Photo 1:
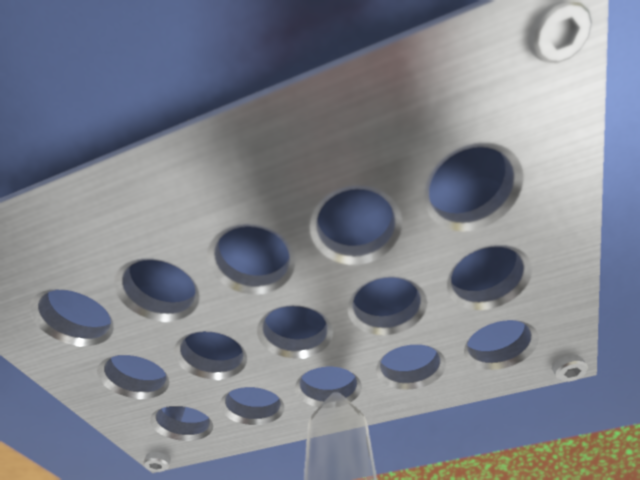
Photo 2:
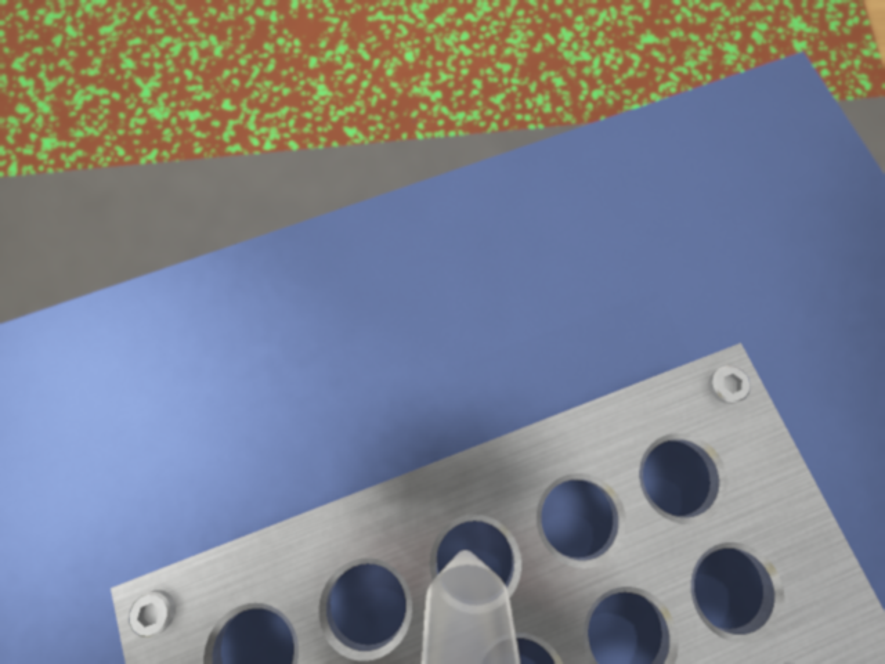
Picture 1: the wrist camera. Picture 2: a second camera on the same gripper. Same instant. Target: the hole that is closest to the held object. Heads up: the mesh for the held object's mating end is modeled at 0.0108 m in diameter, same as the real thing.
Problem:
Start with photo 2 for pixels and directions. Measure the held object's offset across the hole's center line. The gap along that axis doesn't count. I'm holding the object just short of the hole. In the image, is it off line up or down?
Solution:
up

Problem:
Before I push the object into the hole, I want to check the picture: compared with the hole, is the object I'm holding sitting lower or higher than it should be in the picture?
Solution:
higher

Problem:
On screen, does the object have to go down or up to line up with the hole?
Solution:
Down

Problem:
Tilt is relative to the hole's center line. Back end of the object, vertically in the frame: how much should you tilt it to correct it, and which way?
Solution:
24°, up

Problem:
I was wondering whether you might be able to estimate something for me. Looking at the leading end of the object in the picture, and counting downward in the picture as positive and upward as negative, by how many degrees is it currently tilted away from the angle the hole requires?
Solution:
-24°

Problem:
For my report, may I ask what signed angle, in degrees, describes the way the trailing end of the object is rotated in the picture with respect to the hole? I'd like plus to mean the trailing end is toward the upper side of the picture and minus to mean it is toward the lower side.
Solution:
-24°

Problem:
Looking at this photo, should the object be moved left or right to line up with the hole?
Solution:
It should be moved right.

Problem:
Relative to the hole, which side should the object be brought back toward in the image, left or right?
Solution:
Right

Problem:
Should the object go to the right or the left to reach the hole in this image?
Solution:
The right
